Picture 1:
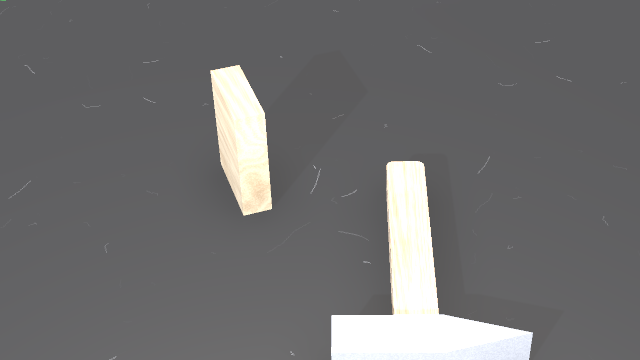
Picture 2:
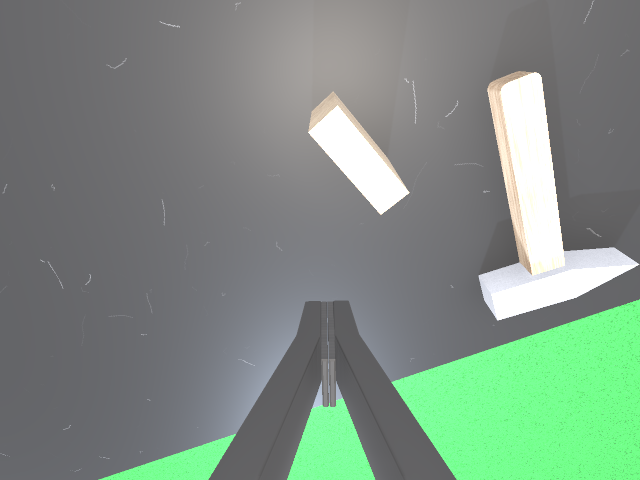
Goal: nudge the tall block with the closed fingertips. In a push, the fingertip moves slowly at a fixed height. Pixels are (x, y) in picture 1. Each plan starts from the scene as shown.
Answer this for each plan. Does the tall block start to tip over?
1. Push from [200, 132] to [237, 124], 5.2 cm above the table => Yes.
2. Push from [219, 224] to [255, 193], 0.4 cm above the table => No.
